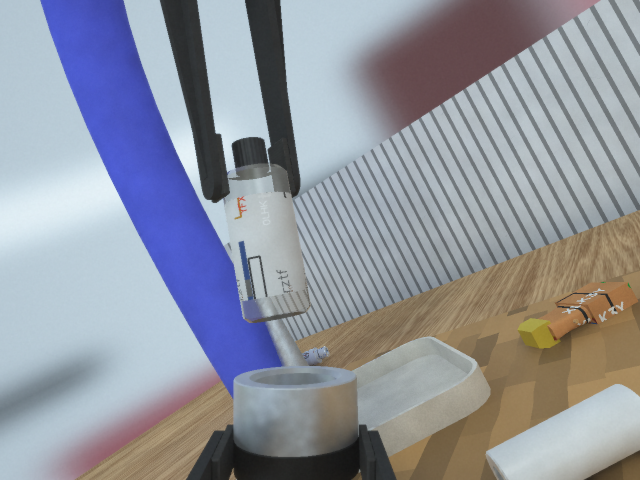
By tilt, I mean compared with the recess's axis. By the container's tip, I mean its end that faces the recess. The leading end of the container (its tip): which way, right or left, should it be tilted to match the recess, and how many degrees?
Left, 9°
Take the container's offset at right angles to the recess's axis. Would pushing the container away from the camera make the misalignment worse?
Yes
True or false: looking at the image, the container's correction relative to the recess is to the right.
True
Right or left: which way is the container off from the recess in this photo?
It's off to the left.
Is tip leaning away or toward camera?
away
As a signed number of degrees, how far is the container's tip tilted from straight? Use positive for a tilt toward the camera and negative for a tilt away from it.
-2°
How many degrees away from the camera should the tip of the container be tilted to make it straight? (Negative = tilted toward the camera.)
-2°
